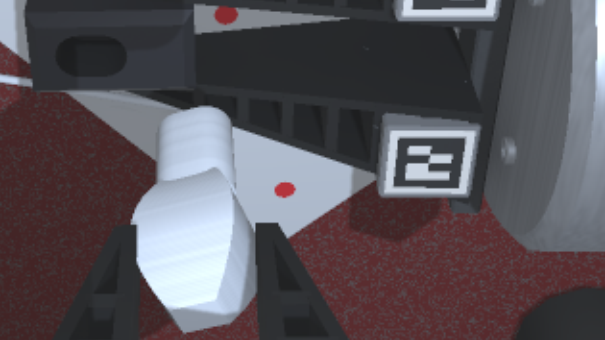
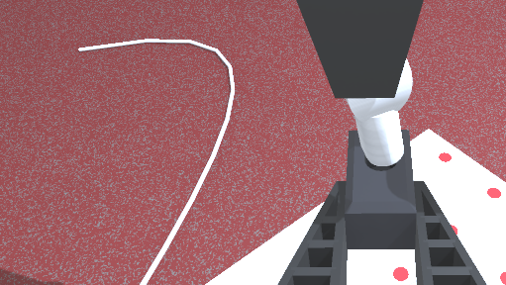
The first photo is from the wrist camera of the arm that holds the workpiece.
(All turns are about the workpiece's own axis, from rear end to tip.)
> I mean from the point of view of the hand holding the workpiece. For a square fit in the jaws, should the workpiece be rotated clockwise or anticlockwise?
clockwise

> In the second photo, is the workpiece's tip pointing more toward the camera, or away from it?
away

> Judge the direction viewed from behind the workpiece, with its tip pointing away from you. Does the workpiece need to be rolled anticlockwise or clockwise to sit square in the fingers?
clockwise

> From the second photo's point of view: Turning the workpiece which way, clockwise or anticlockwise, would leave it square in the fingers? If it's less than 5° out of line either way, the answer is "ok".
clockwise

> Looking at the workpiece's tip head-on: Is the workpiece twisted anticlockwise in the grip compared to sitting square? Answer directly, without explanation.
no
